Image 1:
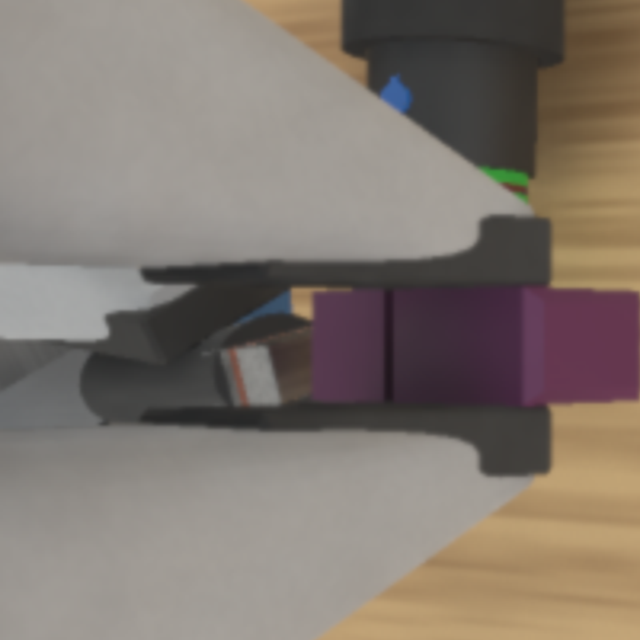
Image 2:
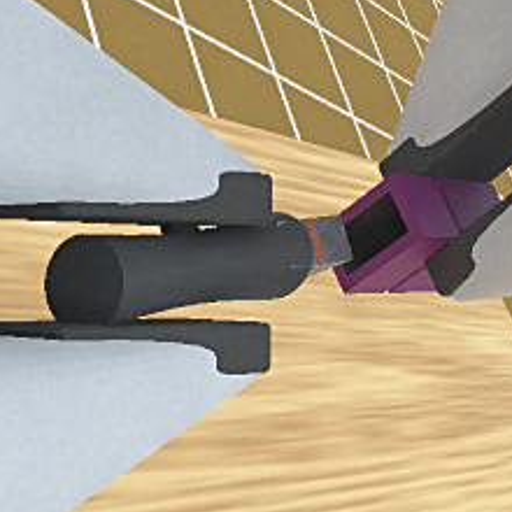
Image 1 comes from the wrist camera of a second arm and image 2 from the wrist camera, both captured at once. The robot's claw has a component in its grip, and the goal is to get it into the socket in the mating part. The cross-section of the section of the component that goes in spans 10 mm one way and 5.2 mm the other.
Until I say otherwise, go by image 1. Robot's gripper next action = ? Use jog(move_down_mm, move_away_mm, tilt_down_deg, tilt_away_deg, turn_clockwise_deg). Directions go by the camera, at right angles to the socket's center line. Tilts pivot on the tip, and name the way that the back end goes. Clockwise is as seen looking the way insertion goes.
jog(-1.3, -1.6, -3, -8, -14)
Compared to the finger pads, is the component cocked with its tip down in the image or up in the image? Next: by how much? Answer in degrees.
Up, 7.2°
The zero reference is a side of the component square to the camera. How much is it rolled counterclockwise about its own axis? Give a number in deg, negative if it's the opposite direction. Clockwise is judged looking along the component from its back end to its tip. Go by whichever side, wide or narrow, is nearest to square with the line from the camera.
-9.8
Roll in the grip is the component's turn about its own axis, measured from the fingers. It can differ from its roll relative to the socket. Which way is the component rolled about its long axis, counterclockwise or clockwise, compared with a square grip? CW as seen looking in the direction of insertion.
Counterclockwise
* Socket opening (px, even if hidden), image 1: (375, 345)
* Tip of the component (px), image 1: (320, 361)
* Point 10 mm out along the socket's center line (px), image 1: (296, 345)
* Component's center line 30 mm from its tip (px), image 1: (150, 376)
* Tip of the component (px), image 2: (318, 249)
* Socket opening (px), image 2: (368, 234)
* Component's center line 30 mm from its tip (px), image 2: (102, 281)
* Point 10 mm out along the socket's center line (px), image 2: (315, 231)
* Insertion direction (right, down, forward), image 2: [0.54, 0.00, 0.84]
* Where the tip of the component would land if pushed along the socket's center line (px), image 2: (363, 250)
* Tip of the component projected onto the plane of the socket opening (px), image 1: (389, 362)
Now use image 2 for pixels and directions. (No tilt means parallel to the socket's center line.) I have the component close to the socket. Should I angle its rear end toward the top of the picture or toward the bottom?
Top
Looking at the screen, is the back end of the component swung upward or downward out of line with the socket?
downward
